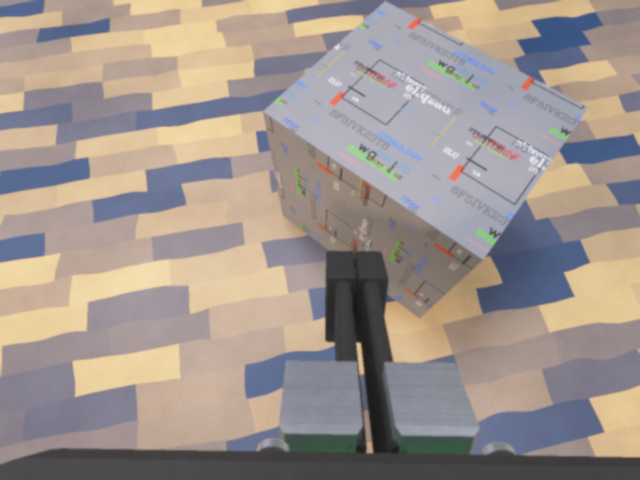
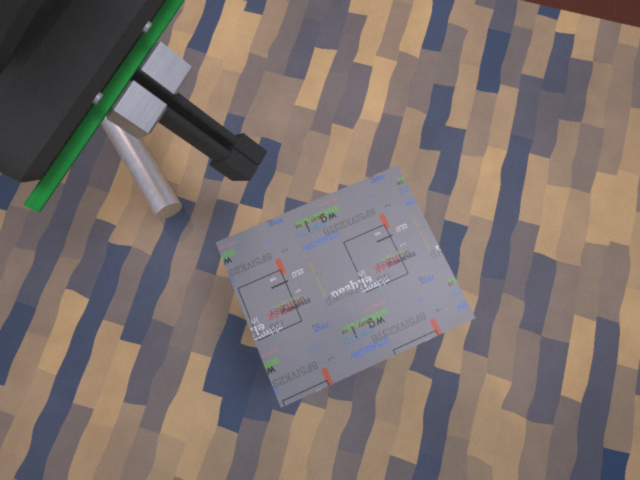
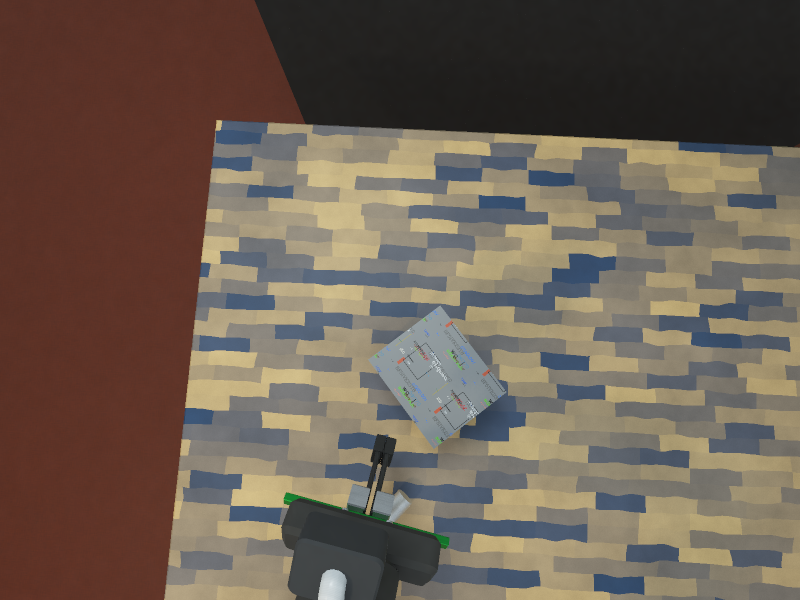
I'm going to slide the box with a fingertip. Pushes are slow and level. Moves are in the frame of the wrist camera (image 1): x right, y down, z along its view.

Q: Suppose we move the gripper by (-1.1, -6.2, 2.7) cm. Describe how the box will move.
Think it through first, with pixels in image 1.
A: The push goes from (352, 283) to (318, 117).
In image 1, it goes mostly up.
The center of mass is at (403, 172). Projected to the push's height, it's at (423, 118).
The push's line passes left of the center of mass.
Pushing up, left of the center of mass, turns it clockwise.
Answer: It slides, and turns clockwise by about 20° (seen from above).

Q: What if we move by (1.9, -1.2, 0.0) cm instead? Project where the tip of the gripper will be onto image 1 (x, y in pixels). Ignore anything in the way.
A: (411, 247)

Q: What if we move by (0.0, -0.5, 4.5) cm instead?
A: (345, 259)

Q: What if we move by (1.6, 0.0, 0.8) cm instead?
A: (397, 280)

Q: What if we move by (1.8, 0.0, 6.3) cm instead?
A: (377, 268)

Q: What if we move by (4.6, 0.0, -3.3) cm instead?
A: (553, 298)

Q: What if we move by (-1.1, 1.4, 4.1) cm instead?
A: (318, 306)
